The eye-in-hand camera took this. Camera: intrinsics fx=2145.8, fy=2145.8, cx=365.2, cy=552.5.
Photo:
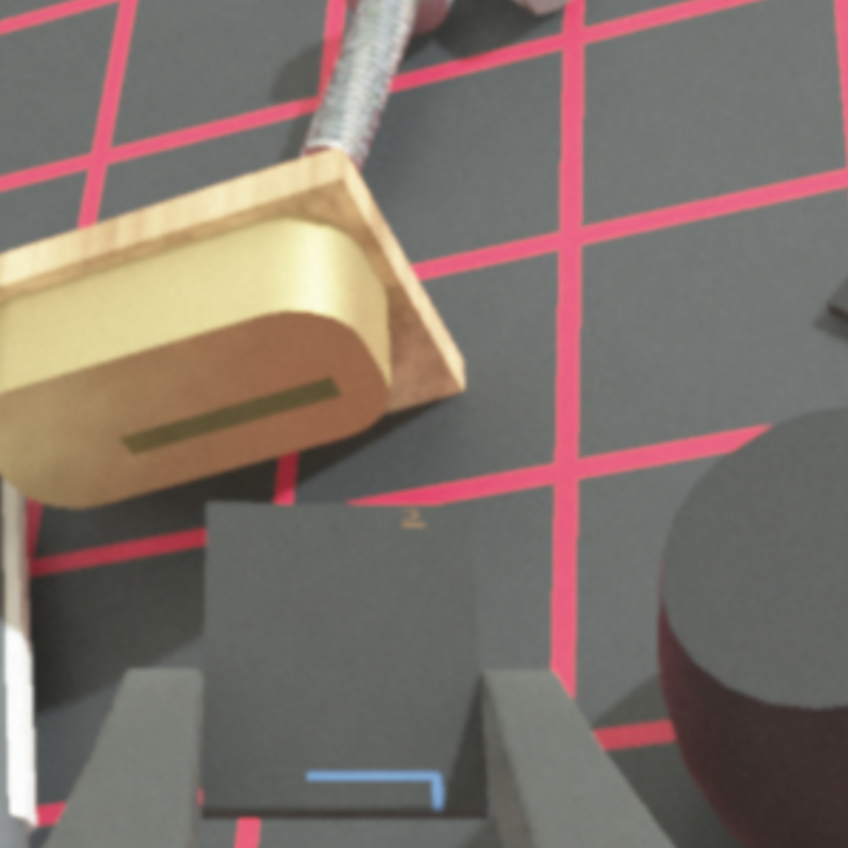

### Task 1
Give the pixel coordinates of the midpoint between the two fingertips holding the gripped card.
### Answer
(341, 705)
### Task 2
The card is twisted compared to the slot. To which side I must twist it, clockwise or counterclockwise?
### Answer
Counterclockwise
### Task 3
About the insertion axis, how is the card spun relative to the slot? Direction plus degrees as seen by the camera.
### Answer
CW 24°
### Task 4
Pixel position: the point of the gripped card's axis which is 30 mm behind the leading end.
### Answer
(344, 793)
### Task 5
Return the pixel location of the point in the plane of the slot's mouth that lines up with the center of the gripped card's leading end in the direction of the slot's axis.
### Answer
(332, 271)
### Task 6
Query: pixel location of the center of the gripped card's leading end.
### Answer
(337, 509)
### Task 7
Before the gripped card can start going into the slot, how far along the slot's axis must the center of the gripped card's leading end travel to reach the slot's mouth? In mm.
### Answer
30.0 mm
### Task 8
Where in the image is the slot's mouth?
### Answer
(229, 416)
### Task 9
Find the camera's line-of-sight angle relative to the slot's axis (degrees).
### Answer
50°
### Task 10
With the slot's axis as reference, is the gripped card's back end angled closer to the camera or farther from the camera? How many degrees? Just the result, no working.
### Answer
0°
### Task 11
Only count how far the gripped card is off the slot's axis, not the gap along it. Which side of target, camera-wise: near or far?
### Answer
Near.
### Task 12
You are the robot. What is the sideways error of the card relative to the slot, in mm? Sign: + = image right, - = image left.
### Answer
+10.8 mm
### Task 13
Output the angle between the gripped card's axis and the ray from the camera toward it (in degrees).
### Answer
53°
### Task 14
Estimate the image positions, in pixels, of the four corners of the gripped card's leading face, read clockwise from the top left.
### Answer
(207, 501), (468, 502), (466, 516), (207, 515)
